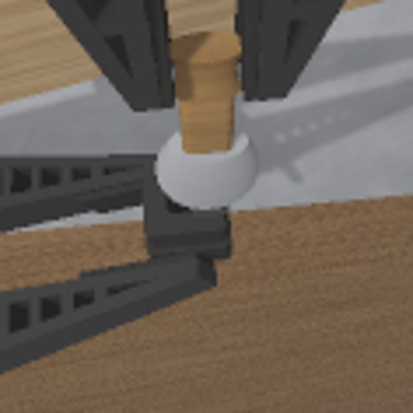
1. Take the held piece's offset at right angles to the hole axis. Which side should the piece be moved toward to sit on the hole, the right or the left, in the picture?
left
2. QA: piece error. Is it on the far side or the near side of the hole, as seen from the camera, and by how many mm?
Near side, 4.7 mm
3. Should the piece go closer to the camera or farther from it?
Farther
